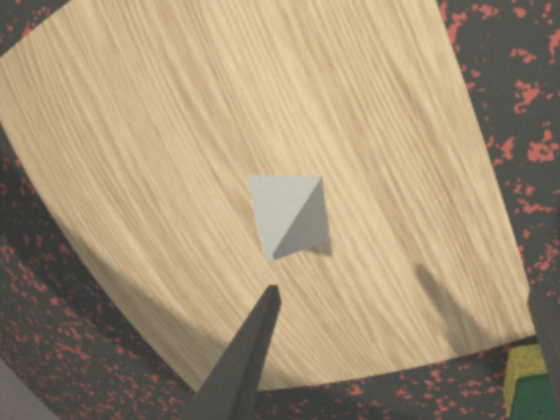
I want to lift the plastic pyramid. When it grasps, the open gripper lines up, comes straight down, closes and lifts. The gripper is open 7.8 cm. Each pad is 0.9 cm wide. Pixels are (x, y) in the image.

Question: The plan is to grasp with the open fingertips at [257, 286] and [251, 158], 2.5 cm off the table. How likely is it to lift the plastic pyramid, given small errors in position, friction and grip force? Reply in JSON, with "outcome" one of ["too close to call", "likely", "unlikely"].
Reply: {"outcome": "too close to call"}
